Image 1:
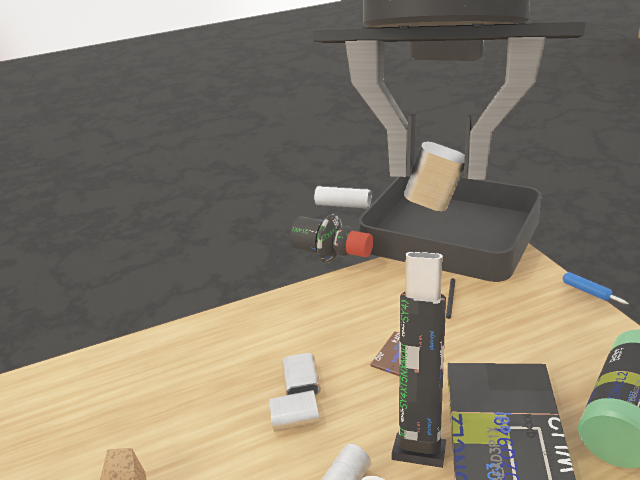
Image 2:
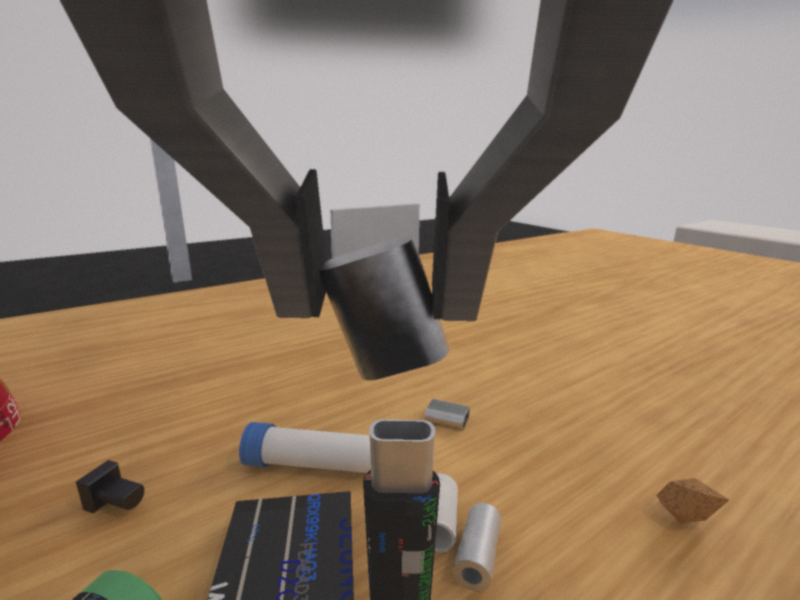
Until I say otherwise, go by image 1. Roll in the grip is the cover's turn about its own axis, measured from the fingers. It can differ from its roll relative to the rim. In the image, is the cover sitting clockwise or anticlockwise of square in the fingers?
clockwise

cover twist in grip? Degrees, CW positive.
+2°

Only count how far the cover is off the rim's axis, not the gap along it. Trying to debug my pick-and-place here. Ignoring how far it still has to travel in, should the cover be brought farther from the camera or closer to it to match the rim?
Closer

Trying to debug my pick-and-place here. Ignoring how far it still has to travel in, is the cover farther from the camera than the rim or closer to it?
Farther

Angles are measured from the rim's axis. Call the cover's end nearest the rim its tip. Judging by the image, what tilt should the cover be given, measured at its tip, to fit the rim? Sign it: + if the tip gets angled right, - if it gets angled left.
17°

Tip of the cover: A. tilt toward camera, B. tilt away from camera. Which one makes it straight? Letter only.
A

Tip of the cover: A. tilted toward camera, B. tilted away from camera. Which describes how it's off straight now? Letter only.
B
